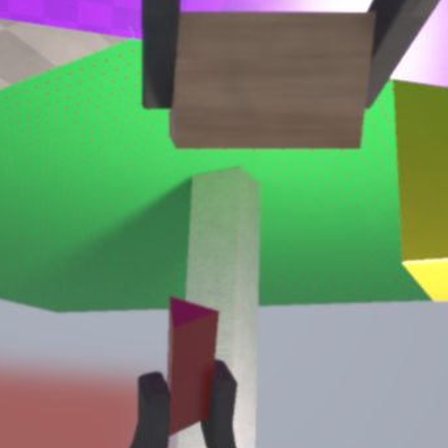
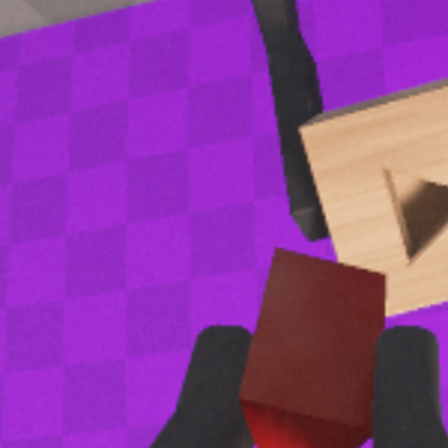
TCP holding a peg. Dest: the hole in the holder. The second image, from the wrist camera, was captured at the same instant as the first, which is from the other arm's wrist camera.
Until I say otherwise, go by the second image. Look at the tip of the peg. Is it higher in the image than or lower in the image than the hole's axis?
Lower
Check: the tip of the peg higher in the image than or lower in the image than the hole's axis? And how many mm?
Lower, 3.5 mm
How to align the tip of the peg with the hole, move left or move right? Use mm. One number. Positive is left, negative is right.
-9.7
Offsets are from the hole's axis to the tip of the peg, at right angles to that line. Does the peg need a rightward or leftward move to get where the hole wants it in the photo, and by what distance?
Rightward, 9.7 mm
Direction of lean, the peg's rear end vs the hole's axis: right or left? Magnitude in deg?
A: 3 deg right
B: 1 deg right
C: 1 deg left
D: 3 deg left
A
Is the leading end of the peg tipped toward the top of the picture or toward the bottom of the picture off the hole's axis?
Up
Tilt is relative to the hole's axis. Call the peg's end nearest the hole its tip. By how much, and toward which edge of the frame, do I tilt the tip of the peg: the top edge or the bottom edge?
13° toward the bottom edge
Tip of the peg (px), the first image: [187, 311]
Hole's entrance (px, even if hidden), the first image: [235, 141]
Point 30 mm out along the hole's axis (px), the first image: [230, 264]
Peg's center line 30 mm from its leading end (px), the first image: [182, 397]
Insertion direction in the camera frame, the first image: [0.00, -0.96, -0.28]
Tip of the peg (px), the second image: [323, 289]
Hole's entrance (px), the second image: [422, 208]
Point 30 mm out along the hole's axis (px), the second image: [408, 244]
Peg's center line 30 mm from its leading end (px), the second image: [305, 410]
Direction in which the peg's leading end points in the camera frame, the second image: [0.01, -0.35, 0.94]
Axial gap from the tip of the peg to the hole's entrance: 42.8 mm
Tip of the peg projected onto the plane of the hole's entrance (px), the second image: [359, 230]
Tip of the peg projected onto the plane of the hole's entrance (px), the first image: [191, 141]
